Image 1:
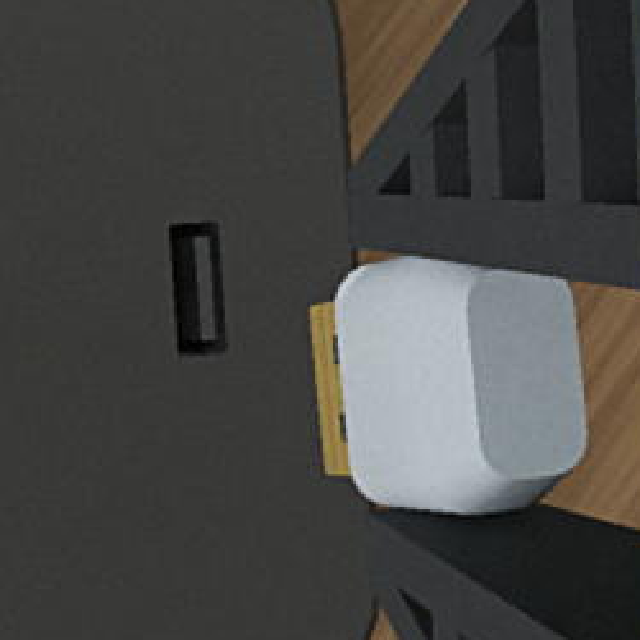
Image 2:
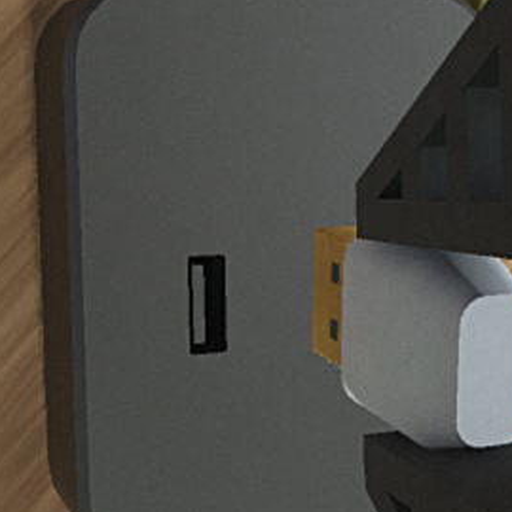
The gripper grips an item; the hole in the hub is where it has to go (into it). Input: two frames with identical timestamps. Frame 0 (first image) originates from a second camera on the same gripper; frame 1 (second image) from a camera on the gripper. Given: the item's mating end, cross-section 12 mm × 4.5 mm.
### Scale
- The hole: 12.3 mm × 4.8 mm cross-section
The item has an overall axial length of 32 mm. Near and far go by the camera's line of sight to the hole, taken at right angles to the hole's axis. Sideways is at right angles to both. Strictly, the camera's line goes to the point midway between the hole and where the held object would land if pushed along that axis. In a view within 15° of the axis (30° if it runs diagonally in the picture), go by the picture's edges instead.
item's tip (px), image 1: (346, 387)
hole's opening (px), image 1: (198, 289)
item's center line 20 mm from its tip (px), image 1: (448, 378)
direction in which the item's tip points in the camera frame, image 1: [-0.35, 0.09, 0.93]
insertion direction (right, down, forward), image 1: [-0.37, 0.01, 0.93]
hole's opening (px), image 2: (207, 304)
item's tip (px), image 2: (333, 287)
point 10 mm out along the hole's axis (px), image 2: (231, 315)
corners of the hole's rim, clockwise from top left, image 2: (187, 256), (225, 254), (227, 352), (189, 355)
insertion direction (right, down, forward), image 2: [-0.40, -0.09, 0.91]
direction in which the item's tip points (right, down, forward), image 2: [-0.42, -0.17, 0.89]
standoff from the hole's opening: 40.8 mm
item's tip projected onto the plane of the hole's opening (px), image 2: (213, 248)
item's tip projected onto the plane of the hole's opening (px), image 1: (194, 364)

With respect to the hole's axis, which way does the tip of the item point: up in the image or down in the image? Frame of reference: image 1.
down

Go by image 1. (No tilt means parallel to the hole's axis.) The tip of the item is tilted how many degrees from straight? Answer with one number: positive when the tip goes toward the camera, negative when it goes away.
-2°
